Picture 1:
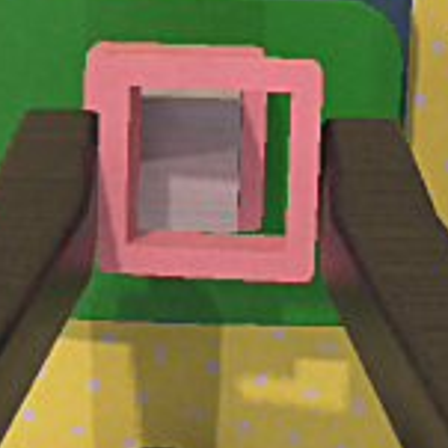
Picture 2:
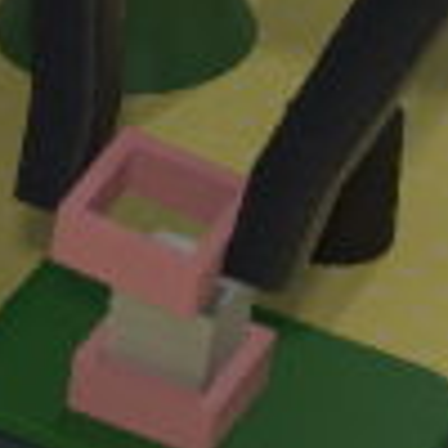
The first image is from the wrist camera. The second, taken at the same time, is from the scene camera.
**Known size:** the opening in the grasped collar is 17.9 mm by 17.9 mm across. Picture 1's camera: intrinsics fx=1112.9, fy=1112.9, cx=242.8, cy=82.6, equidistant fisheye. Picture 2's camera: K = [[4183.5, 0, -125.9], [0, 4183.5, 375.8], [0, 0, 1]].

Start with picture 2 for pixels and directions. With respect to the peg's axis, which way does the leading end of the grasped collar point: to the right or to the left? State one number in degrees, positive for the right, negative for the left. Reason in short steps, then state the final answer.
Leading end at (152, 244)
10 mm back along its center line: (162, 196)
If it were straight, that would be at (160, 191)
The difference has a component of 3.0 px to the right
At about 6.65 px/mm, that's 3.0 / 6.65 = 0.5 mm
Its tail end leans asin(0.5 / 10) = 3° that way, so its leading end points to the left
=> -3
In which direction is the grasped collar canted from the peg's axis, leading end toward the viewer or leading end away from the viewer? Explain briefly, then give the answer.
If it were straight, the grasped collar would be seen about 55° from end-on
It's seen about 49° from end-on
Its tail end leans 55 - 49 = 6° toward the viewer, so its leading end points away from the viewer
=> Away
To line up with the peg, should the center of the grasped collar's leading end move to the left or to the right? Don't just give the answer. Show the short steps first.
Leading end at (152, 244), peg at (186, 273)
Gap along the axis ≈ 4.3 mm
Pushed straight on, it lands at (149, 267)
Its miss has a component of 37.0 px to the left
Scale that way ≈ 6.56 px/mm
Offset = 37.0 / 6.56 = 5.6 mm
=> Right
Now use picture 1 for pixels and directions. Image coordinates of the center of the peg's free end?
(170, 164)
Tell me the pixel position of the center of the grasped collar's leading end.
(214, 158)
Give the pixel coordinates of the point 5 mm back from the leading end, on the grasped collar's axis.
(210, 164)
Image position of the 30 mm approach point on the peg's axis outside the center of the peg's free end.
(158, 233)
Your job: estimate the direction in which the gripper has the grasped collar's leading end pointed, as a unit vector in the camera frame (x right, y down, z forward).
[0.05, -0.06, 1.00]
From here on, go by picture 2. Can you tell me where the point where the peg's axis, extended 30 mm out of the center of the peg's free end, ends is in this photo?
(211, 110)
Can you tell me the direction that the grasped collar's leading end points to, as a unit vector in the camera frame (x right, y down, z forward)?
[-0.11, 0.71, 0.69]
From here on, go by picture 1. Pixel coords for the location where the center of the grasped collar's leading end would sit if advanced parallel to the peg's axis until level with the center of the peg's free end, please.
(214, 151)
